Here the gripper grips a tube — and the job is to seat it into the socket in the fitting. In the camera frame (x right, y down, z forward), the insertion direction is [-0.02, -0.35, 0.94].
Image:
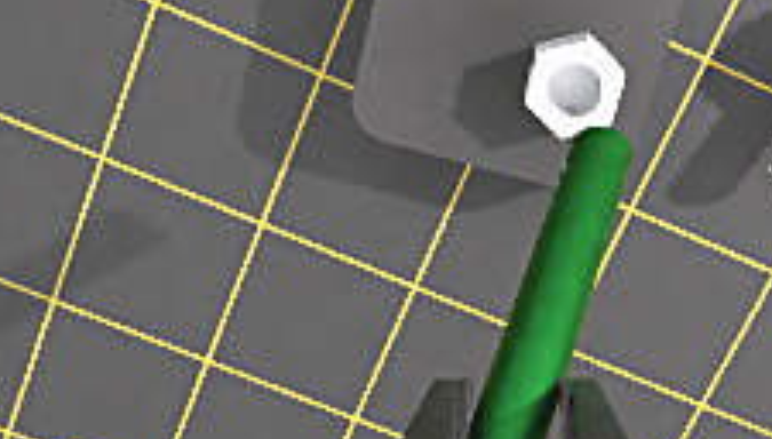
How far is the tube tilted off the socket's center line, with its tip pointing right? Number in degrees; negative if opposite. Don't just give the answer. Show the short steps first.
Tip at (602, 150)
50 mm back along its center line: (527, 374)
If it were straight, that would be at (626, 246)
The difference has a component of 94.9 px left
At about 7.2 px/mm, that's 94.9 / 7.2 = 13.2 mm
Its back end leans asin(13.2 / 50) = 15° that way, so its tip points right
Final answer: 15
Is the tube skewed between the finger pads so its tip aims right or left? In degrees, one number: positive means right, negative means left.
15
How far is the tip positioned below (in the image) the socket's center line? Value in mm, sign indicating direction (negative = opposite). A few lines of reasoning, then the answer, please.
Tip at (602, 150), socket at (574, 90)
Gap along the axis ≈ 35.2 mm
Pushed straight in, it lands at (591, 105)
Its miss has a component of 14.6 px down in the image
Scale that way ≈ 4.98 px/mm
Offset = 14.6 / 4.98 = 2.9 mm
Final answer: 2.9
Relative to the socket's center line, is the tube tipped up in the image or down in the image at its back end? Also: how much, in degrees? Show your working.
Tip at (602, 150)
50 mm back along its center line: (527, 374)
If it were straight, that would be at (626, 246)
The difference has a component of 147.2 px down in the image
At about 6.66 px/mm, that's 147.2 / 6.66 = 22.1 mm
Its back end leans asin(22.1 / 50) = 26° that way, so its tip points up in the image
Final answer: 26° down
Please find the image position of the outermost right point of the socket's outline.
(602, 90)
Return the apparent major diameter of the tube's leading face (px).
63
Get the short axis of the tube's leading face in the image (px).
46
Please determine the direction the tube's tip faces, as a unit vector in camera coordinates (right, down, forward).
[0.25, -0.72, 0.65]
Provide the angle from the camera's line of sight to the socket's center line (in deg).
12
